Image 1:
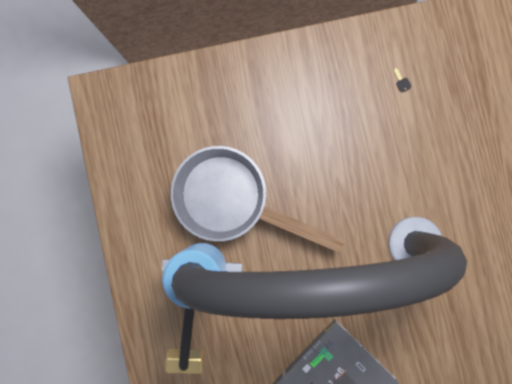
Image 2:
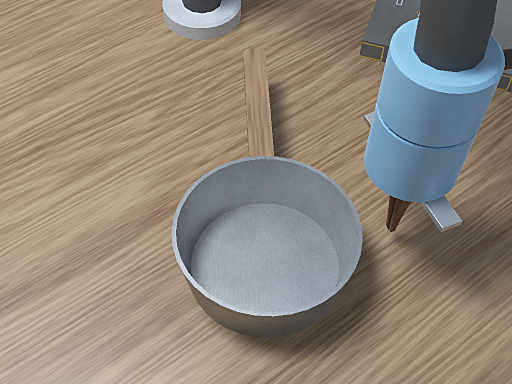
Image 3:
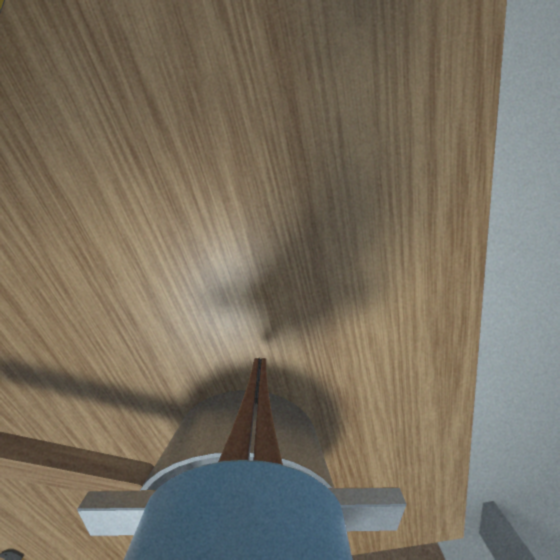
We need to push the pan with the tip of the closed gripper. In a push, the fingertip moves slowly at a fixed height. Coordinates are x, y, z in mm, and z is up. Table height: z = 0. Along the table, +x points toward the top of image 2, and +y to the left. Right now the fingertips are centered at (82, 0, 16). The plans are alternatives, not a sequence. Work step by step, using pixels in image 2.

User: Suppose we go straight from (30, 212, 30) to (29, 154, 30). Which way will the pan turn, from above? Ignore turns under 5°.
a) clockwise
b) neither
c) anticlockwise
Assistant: Center of mass: (265, 243)
Path: (143, 268) to (214, 269)
Looking along the push, its line passes 32 mm right of the center of mass.
Pushing on the right turns it counterclockwise.
Answer: c

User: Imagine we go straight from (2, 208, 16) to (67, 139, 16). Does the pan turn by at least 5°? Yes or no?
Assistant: Center of mass: (265, 243)
Path: (146, 307) to (233, 241)
Looking along the push, its line passes 23 mm left of the center of mass.
Pushing on the left turns it clockwise.
Answer: Yes

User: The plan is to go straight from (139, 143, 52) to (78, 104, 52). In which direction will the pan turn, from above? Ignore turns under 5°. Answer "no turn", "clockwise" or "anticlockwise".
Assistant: Center of mass: (265, 243)
Path: (230, 150) to (275, 206)
Looking along the push, its line passes 16 mm left of the center of mass.
Pushing on the left turns it clockwise.
Answer: clockwise
